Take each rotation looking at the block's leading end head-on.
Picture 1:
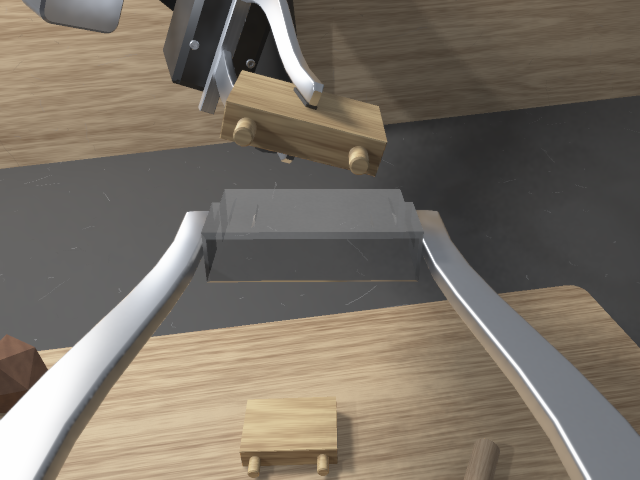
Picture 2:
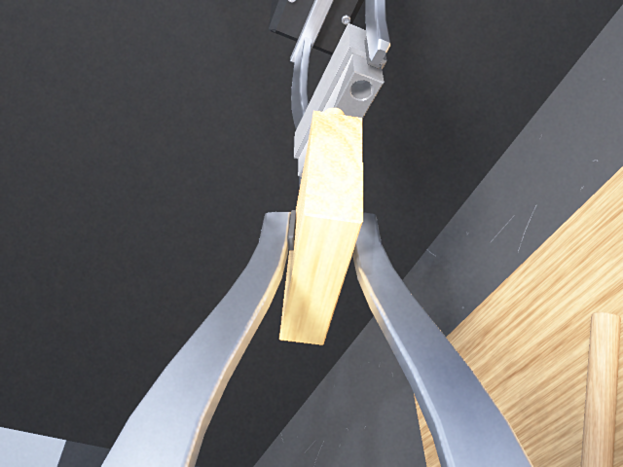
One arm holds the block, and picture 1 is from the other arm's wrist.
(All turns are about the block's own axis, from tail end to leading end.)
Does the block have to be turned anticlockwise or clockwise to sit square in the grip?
clockwise
